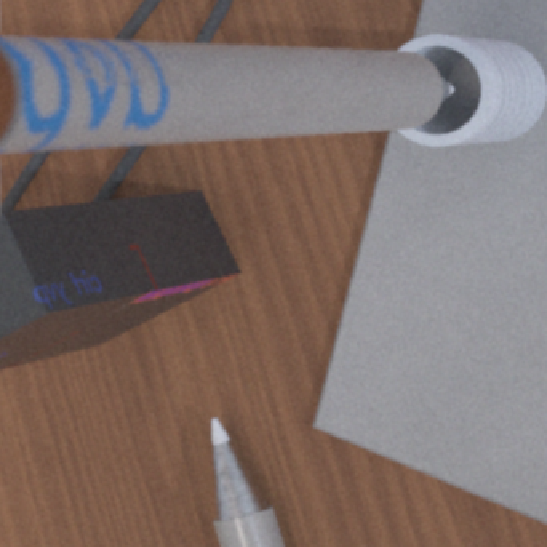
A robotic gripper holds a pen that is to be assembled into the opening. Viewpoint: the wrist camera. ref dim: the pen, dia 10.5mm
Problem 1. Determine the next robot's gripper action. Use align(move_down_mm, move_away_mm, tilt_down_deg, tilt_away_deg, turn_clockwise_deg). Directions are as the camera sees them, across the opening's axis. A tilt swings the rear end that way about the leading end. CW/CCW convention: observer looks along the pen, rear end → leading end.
align(0.1, 2.6, 0, -2, 0)
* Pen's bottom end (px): (450, 89)
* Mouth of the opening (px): (435, 90)
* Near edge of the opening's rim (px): (481, 90)
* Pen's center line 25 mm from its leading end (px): (378, 90)
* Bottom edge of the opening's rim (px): (435, 135)
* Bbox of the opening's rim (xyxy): [392, 46, 481, 134]
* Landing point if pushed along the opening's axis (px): (453, 89)
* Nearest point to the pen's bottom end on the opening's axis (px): (432, 90)
